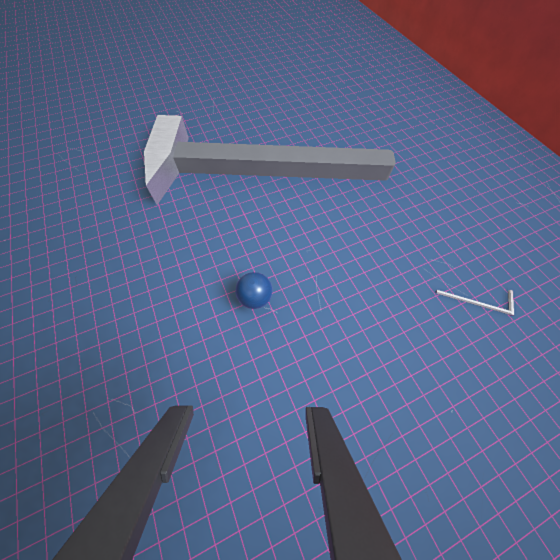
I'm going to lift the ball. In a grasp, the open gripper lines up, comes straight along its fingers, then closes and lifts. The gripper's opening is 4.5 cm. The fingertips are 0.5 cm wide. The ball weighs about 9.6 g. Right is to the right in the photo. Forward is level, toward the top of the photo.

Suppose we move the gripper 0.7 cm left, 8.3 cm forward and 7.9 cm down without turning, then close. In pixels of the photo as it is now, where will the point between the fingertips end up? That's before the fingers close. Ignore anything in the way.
[253, 296]

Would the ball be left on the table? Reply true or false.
true
